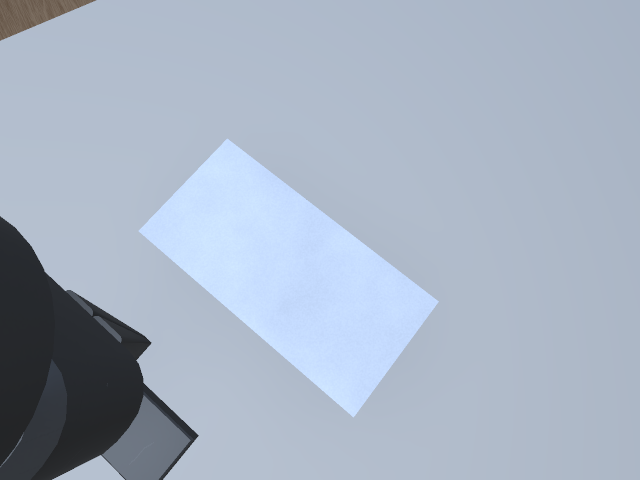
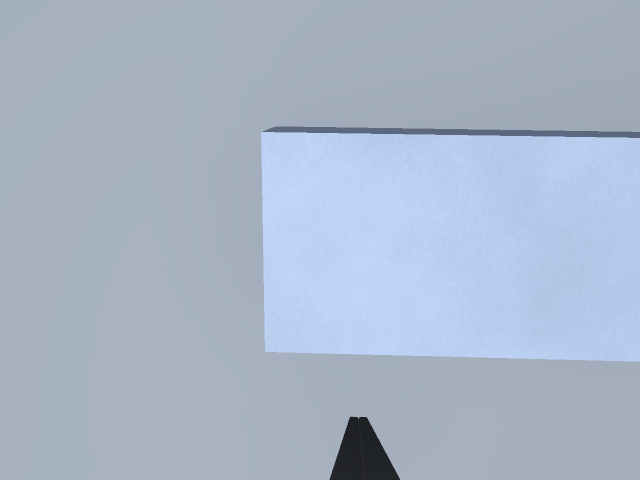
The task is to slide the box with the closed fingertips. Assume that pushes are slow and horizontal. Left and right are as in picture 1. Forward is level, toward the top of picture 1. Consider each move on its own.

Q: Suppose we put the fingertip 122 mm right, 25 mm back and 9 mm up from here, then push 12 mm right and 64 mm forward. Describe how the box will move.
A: It slides, and turns counterclockwise by about 20° (seen from above).

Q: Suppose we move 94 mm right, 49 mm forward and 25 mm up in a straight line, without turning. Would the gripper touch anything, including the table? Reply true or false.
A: true

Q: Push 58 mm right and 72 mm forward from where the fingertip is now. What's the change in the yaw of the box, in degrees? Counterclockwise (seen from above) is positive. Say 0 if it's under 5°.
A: -44
